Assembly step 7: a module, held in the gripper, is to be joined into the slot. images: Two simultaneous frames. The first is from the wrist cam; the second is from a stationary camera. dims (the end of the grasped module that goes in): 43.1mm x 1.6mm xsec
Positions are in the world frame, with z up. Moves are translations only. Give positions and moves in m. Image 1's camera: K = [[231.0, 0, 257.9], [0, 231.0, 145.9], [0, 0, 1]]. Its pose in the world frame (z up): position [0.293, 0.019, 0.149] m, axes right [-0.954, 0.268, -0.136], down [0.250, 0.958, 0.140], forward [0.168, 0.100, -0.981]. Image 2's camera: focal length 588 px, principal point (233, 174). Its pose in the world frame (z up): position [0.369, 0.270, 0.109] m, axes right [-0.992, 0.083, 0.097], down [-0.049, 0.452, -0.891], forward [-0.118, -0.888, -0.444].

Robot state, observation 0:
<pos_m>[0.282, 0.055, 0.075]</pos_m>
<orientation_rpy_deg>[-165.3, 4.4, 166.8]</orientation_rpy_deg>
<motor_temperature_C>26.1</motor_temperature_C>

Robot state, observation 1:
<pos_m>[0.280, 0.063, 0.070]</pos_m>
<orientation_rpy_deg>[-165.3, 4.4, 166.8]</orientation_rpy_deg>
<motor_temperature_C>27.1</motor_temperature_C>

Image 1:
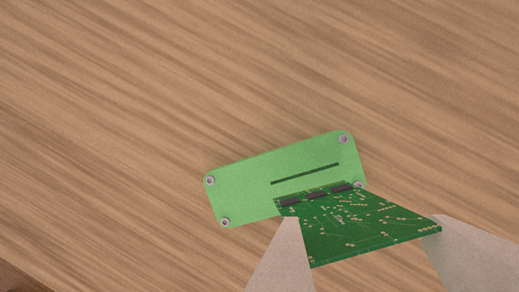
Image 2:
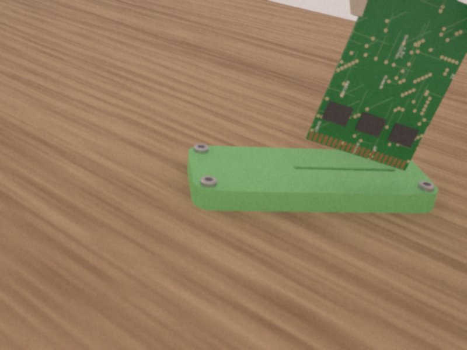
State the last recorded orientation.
[-165.3, 4.4, 166.8]
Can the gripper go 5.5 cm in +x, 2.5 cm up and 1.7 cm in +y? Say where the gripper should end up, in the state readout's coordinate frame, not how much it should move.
[0.335, 0.080, 0.095]
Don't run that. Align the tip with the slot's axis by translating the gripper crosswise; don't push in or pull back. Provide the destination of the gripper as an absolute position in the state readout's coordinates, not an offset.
[0.281, 0.056, 0.070]
